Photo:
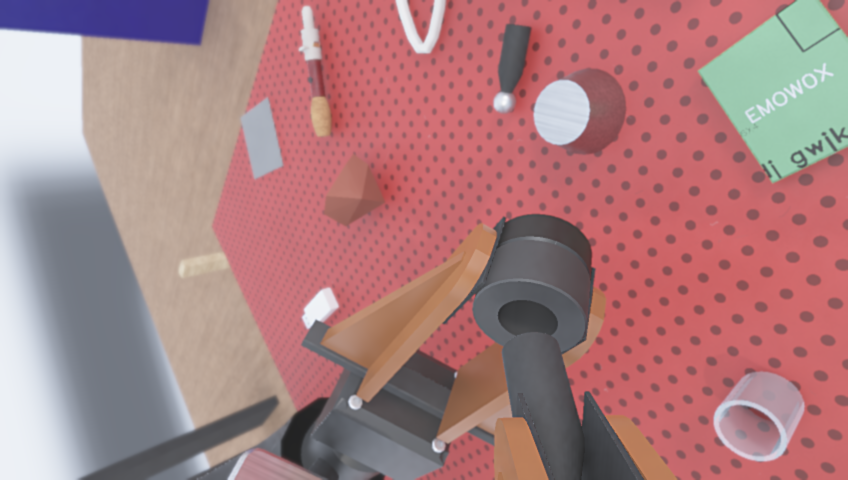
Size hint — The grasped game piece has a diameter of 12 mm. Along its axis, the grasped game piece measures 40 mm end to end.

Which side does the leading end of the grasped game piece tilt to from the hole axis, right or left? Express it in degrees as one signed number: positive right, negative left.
-18.1

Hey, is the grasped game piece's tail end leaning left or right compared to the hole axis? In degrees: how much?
18.1° right

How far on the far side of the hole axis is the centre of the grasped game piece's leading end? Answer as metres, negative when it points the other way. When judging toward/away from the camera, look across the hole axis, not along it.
-0.001
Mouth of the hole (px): [527, 320]
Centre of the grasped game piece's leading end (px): [529, 348]
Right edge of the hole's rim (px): [557, 326]
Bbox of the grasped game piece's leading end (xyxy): [503, 332, 556, 363]
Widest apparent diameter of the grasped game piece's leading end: 53 px
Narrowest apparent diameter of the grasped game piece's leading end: 31 px
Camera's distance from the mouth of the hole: 11.3 cm
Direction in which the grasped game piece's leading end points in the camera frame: [-0.02, -0.66, 0.75]
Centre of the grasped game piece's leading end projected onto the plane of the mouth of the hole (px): [535, 318]
